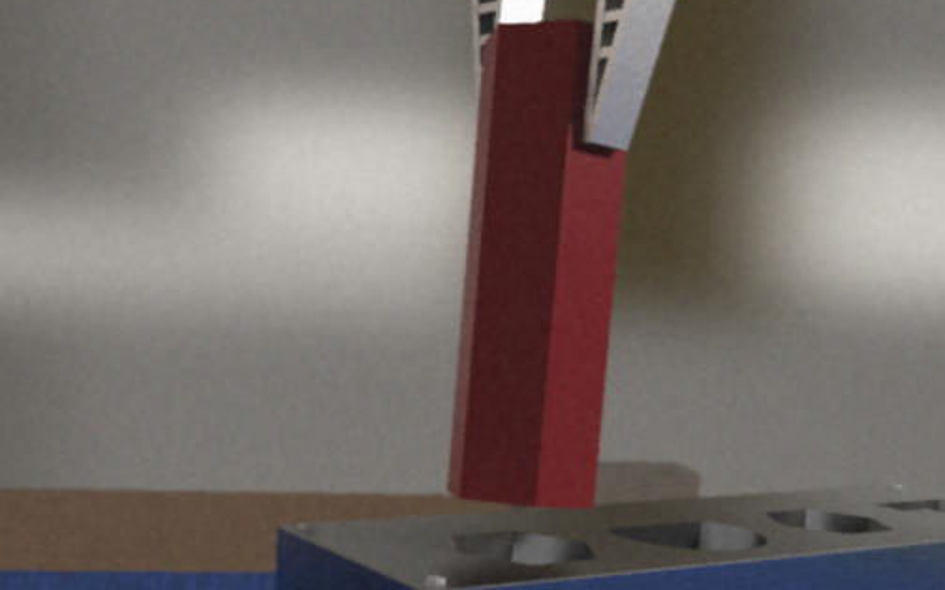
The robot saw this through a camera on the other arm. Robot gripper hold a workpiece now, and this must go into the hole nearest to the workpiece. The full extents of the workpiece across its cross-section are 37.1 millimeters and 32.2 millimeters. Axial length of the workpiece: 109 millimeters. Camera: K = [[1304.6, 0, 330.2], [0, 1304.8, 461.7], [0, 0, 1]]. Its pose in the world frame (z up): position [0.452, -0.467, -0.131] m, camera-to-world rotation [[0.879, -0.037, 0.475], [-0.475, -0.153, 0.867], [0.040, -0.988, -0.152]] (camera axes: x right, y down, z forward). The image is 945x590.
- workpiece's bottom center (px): [518, 499]
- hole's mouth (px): [522, 547]
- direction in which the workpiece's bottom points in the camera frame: [-0.08, 0.99, 0.07]
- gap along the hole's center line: 10.7 mm
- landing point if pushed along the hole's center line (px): [515, 542]
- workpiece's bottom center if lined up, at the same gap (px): [525, 503]
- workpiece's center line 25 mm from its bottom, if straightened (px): [525, 396]
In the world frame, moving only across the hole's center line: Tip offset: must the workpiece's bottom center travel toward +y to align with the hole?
no
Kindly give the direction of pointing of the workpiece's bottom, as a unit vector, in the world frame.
[-0.07, -0.06, -1.00]
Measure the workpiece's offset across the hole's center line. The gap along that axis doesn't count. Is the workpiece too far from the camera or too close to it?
Too far from the camera, by 4.7 mm.
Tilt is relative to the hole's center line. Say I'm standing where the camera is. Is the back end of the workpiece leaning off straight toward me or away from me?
Away
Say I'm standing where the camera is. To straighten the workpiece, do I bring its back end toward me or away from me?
Toward
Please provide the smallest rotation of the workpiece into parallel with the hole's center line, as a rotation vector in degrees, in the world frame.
[3, -4, 0]
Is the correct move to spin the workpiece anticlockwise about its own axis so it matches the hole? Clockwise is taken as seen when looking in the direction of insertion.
no
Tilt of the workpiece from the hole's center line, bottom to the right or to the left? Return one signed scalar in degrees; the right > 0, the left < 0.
-1
